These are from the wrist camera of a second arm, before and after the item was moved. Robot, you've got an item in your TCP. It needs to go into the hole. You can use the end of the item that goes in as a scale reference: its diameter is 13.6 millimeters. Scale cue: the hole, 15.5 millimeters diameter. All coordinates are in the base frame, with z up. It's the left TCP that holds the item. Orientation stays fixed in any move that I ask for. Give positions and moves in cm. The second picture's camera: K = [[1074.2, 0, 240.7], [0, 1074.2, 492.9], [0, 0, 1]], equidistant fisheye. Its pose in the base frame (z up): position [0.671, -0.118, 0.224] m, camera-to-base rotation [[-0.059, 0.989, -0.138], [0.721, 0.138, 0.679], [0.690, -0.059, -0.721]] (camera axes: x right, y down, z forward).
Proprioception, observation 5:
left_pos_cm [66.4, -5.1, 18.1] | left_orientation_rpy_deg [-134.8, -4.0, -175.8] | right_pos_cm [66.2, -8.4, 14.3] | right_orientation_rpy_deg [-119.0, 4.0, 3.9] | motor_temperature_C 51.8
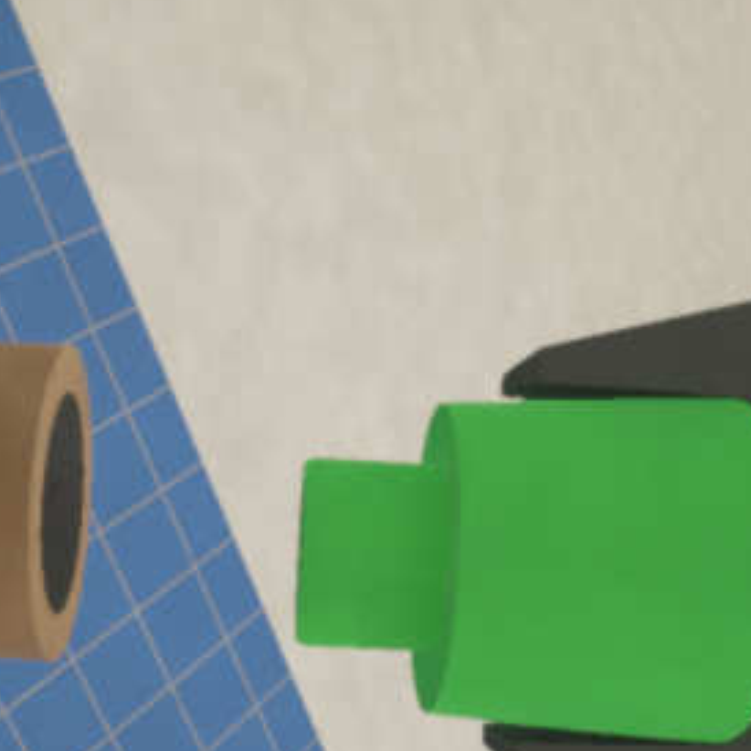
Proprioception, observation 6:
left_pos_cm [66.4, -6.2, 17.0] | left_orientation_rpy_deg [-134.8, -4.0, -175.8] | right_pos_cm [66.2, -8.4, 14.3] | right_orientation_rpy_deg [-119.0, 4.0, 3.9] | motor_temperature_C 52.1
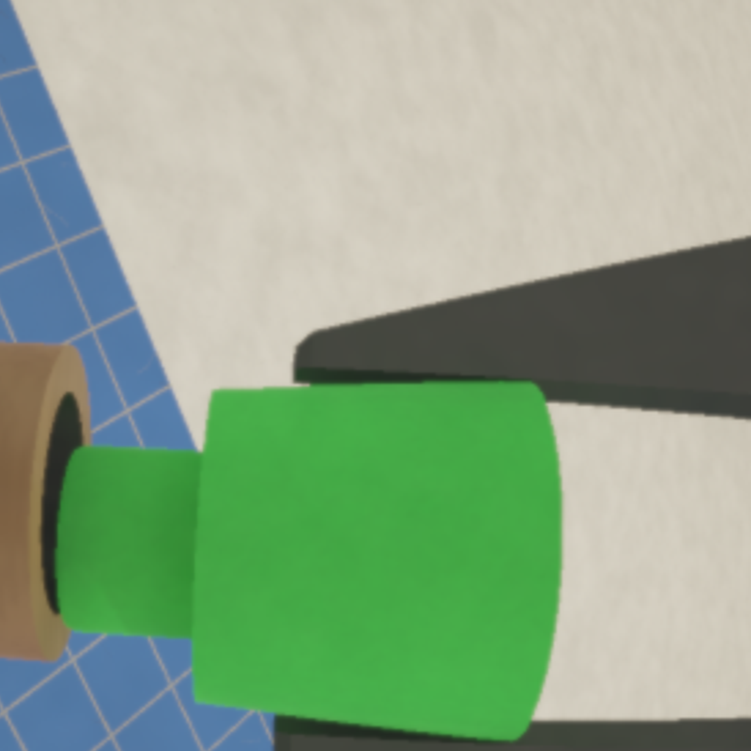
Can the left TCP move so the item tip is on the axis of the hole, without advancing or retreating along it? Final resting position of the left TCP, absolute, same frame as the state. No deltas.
[66.2, -6.5, 17.3]
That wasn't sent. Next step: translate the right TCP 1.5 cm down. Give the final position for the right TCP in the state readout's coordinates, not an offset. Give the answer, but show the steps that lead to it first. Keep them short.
Now at [66.2, -8.4, 14.3]
Move by [0.0, 0.0, -1.5]
x: 66.2 + 0.0 = 66.2
y: -8.4 + 0.0 = -8.4
z: 14.3 - 1.5 = 12.8
Final answer: [66.2, -8.4, 12.8]
